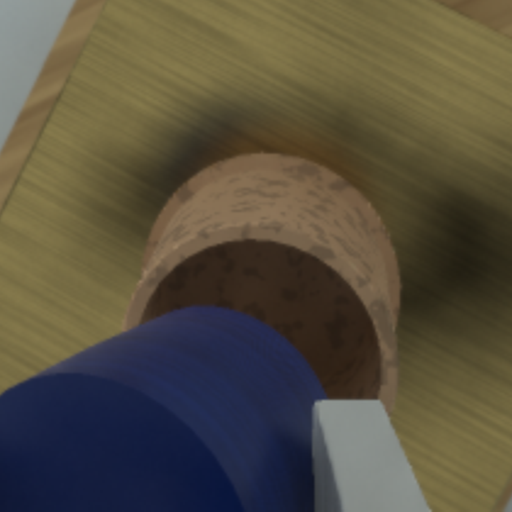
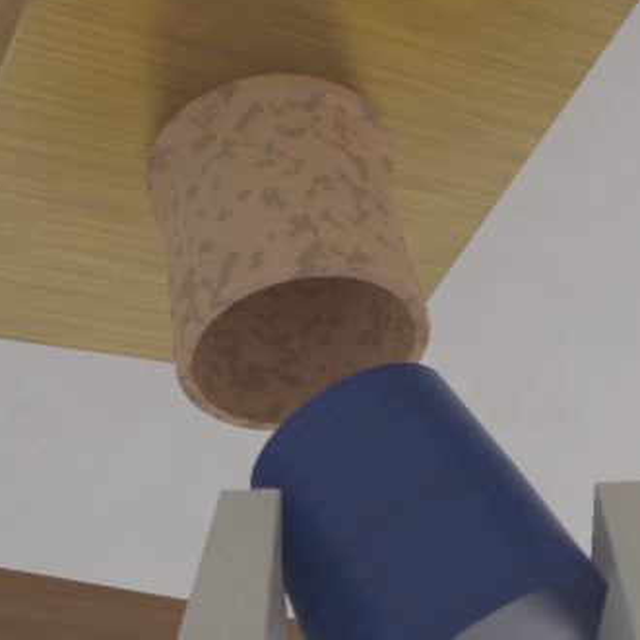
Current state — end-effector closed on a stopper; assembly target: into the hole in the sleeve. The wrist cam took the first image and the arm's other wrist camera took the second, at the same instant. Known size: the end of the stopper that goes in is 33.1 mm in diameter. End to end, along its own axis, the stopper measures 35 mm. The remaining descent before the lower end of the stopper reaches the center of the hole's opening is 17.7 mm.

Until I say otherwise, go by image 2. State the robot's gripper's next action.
Tilt the stopper's rear end 16° to the left and 2° toward the viewer, pivoting on its leading end. Shift the stopper 3.9 mm to the left and 2.0 mm away from the viewer. Then push it straight in.
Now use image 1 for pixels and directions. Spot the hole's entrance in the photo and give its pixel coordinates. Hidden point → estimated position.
(256, 361)
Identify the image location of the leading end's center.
(218, 427)
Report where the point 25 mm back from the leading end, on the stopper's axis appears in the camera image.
(135, 508)
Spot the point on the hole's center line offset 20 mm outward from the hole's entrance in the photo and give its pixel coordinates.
(247, 417)
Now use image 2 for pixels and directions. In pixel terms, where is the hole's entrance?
(305, 353)
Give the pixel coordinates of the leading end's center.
(352, 442)
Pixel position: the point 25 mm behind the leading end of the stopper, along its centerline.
(445, 604)
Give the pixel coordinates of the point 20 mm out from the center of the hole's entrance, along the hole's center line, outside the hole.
(328, 472)
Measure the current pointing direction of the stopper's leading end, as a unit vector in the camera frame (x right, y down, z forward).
[-0.47, -0.56, 0.69]
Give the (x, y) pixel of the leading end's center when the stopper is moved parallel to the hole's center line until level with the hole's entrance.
(330, 339)
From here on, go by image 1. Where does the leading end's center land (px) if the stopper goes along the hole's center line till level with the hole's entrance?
(229, 376)
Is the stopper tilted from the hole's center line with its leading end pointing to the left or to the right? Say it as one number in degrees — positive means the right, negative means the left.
16
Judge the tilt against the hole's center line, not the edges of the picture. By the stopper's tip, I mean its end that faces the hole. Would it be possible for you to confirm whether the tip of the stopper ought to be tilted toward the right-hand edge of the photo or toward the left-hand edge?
It ought to be tilted toward the left-hand edge.
